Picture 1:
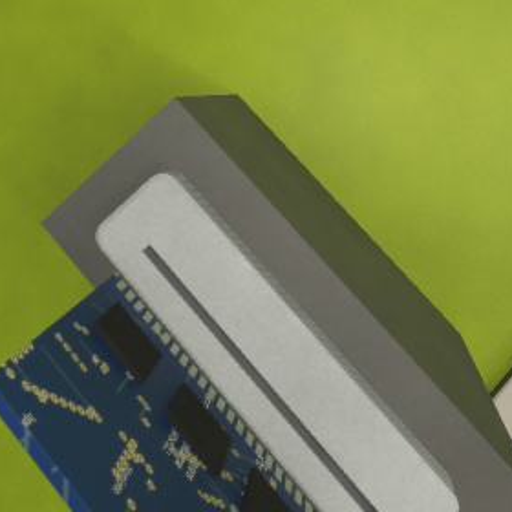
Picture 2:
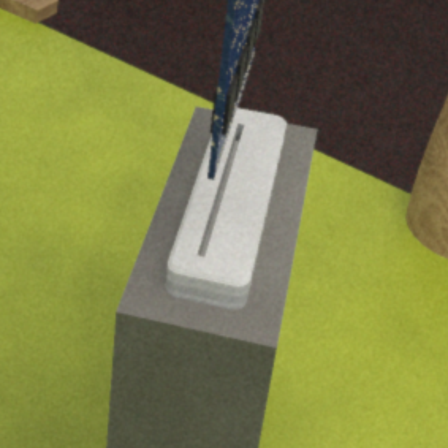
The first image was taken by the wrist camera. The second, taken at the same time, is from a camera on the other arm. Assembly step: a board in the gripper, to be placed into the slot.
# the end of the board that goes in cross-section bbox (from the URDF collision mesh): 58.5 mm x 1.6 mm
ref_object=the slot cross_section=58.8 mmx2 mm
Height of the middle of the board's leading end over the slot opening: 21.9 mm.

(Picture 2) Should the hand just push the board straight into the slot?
Yes. It's lined up and straight, so guide it straight in.
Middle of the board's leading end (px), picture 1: (243, 431)
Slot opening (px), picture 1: (258, 379)
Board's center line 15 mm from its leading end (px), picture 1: (229, 479)
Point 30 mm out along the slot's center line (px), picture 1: (236, 455)
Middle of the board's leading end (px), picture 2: (232, 112)
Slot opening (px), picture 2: (222, 183)
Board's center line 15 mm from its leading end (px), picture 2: (239, 59)
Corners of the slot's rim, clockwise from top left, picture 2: (237, 124), (244, 125), (205, 255), (197, 253)
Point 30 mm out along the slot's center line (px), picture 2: (236, 84)
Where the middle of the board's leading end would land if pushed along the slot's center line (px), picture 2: (223, 183)
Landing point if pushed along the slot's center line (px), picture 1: (258, 379)

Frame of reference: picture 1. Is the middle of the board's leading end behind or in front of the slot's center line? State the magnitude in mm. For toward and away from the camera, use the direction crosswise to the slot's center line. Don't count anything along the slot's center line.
0.0 mm
